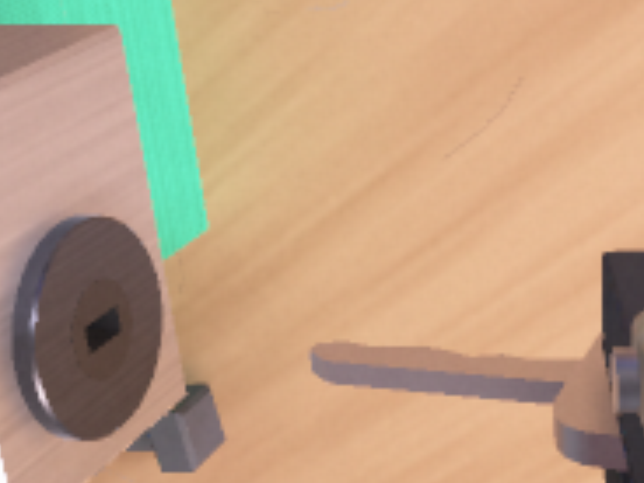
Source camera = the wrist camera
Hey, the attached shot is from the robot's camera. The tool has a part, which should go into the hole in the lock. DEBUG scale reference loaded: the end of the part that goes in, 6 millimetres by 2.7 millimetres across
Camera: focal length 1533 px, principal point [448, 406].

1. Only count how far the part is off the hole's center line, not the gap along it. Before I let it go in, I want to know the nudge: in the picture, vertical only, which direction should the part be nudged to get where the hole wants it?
Up
